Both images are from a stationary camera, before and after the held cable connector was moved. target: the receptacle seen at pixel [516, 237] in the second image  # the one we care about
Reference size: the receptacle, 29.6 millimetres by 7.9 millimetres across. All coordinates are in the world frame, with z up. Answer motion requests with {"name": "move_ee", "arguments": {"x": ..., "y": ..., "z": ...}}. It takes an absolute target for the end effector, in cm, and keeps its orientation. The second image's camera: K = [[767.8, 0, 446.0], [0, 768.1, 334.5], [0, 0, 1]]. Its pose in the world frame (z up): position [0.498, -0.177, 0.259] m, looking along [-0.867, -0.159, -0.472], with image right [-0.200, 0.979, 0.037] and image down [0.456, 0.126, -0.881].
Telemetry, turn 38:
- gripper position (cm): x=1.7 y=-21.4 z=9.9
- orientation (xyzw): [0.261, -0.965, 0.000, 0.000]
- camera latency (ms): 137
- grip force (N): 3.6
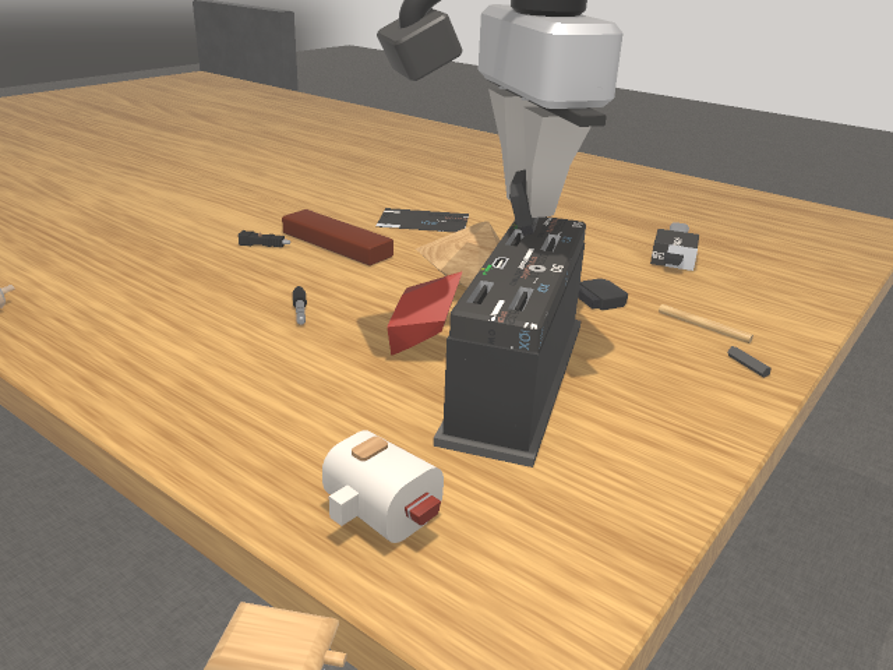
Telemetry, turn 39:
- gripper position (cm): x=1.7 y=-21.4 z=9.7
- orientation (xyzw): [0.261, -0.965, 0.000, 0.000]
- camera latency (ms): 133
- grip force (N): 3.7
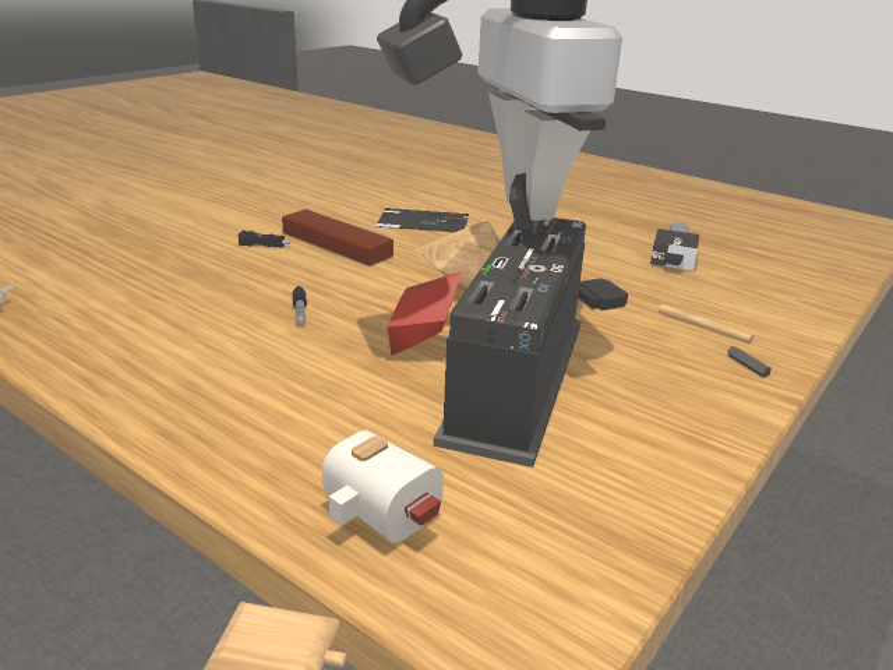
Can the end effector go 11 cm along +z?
{"name": "move_ee", "arguments": {"x": 1.7, "y": -21.4, "z": 20.7}}

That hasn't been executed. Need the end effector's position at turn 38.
x=1.7 y=-21.4 z=9.9
